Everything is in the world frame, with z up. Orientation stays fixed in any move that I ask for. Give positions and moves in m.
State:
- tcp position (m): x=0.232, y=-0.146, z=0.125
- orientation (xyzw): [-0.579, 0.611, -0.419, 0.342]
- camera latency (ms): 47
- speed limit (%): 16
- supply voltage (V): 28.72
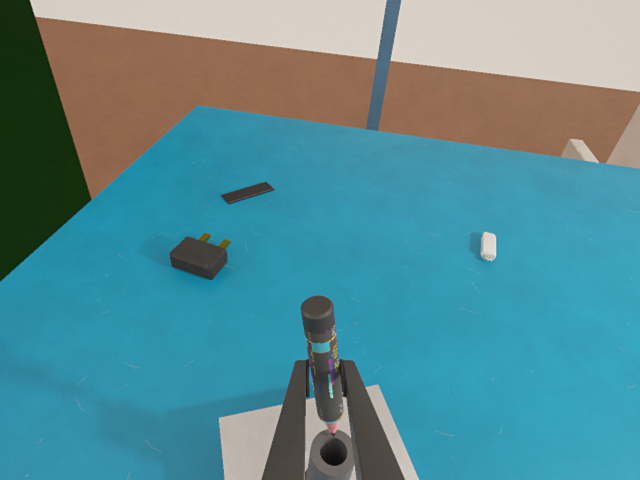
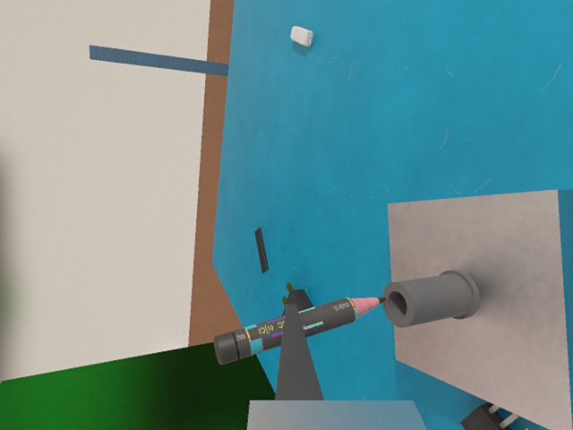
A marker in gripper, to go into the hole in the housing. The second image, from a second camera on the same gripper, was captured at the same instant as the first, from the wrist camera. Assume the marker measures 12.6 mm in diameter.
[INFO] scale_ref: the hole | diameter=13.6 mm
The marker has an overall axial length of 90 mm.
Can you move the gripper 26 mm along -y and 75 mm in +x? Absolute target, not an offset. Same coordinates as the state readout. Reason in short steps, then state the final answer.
Now at x=0.232, y=-0.146, z=0.125
Move by x=0.075, y=-0.026, z=0.000
x: 0.232 + 0.075 = 0.307
y: -0.146 - 0.026 = -0.172
z: 0.125 + 0.000 = 0.125
So: x=0.307, y=-0.172, z=0.125
